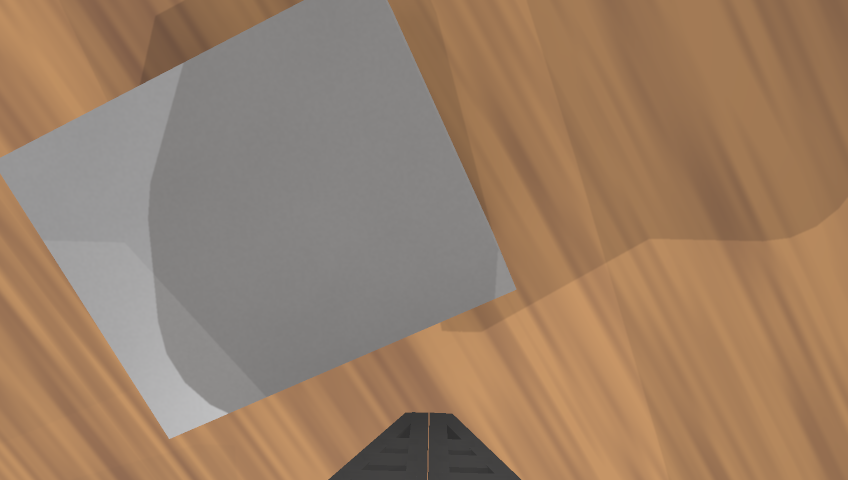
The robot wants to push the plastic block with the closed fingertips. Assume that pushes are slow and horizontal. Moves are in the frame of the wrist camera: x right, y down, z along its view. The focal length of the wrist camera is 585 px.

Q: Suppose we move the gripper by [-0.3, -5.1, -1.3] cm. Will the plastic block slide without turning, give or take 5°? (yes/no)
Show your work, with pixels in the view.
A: The push goes from [428, 433] to [415, 182].
In the view, it goes mostly up.
The center of mass is at [290, 203]. Projected to the push's height, it's at [282, 209].
The push's line passes right of the center of mass.
Pushing up, right of the center of mass, turns it counterclockwise.
Answer: no
